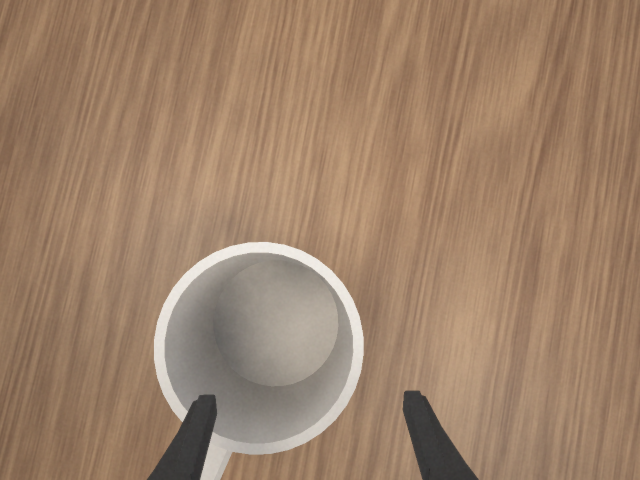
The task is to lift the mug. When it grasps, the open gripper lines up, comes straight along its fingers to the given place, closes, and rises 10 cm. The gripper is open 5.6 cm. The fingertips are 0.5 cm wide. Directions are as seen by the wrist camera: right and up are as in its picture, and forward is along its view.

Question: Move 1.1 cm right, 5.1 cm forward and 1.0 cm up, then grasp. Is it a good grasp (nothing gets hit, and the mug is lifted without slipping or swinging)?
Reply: Yes.
